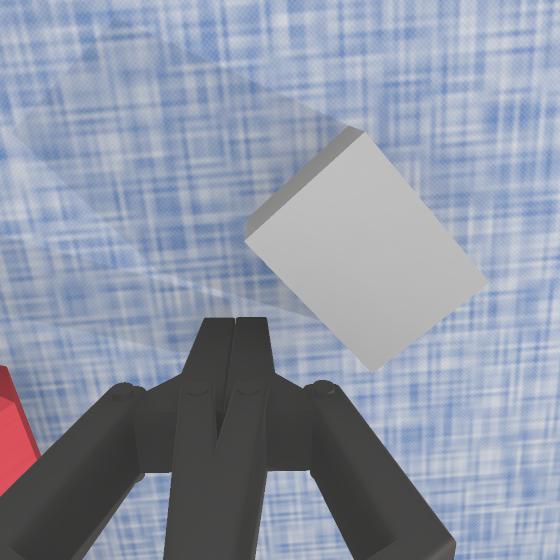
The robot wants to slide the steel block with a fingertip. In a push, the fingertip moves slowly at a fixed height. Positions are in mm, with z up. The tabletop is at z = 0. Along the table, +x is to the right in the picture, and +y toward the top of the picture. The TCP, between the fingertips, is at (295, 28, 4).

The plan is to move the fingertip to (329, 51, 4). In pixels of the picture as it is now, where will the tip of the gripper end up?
(366, 258)

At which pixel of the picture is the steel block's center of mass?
(360, 247)

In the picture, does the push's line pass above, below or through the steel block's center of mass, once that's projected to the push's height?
Below it

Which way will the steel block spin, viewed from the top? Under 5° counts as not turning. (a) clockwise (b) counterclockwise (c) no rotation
b
